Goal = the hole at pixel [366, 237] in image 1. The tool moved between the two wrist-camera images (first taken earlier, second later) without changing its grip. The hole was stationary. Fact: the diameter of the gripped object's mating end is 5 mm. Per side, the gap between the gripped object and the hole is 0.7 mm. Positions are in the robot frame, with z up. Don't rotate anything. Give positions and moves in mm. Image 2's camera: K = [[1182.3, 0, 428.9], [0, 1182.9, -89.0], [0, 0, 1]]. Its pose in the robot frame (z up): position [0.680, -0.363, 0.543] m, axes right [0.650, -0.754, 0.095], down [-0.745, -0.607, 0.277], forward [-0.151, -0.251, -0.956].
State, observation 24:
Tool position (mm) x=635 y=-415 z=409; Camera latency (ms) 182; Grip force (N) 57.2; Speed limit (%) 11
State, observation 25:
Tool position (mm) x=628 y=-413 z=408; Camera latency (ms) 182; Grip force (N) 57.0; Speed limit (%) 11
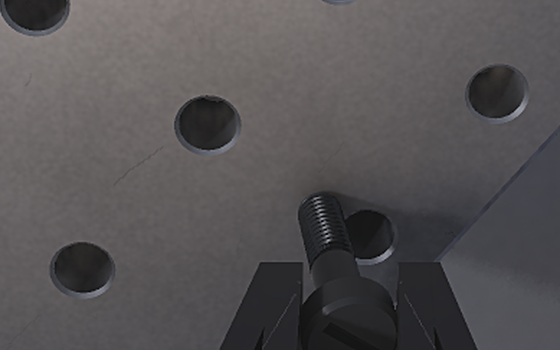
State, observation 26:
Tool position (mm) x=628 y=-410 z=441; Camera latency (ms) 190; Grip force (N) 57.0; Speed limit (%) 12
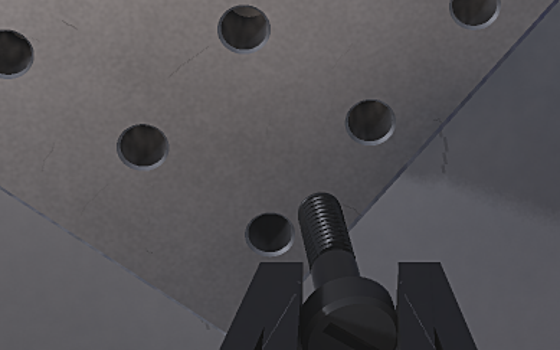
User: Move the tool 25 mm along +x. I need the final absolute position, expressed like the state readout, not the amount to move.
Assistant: x=653 y=-410 z=441

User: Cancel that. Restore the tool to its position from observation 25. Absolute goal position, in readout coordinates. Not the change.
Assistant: x=628 y=-413 z=408
